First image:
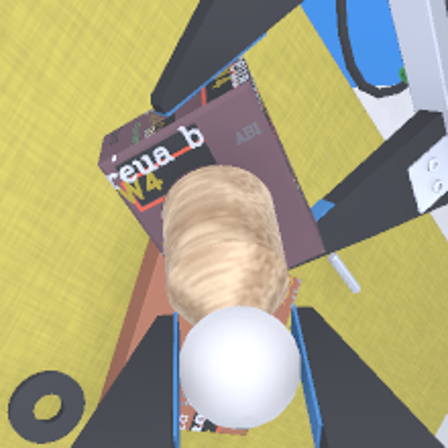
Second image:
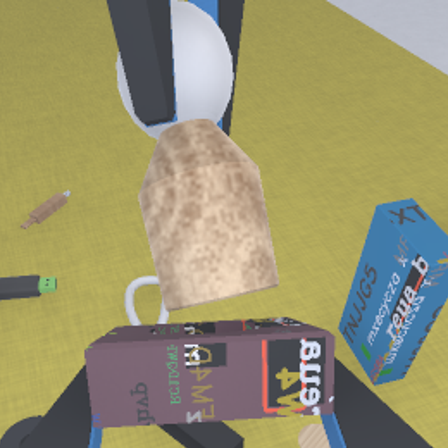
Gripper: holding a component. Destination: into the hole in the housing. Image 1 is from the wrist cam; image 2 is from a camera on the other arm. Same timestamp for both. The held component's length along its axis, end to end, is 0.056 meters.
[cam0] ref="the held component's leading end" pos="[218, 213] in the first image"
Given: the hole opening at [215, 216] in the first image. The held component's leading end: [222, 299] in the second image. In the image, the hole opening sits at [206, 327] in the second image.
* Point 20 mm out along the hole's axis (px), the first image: [219, 263]
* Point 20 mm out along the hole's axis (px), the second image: [201, 235]
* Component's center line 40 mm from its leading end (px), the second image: [180, 100]
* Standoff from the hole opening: 6 mm
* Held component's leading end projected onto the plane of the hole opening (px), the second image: [223, 327]
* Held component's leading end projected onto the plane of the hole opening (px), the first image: [216, 199]
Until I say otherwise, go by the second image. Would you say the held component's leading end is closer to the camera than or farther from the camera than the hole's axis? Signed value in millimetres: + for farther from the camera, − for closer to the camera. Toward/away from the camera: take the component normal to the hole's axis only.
-2
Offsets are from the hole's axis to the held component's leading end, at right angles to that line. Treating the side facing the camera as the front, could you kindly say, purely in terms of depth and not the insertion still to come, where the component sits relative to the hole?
In front of it
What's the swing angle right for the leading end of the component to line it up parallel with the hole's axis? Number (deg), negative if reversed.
-10
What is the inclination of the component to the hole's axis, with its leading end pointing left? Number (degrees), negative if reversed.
-10
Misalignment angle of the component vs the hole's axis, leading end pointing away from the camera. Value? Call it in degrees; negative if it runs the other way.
-2
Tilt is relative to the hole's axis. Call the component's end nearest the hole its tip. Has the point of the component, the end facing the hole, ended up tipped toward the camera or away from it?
Toward the camera
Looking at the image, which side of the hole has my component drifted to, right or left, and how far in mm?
Right, 4 mm
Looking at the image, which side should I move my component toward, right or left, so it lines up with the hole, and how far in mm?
Left, 4 mm
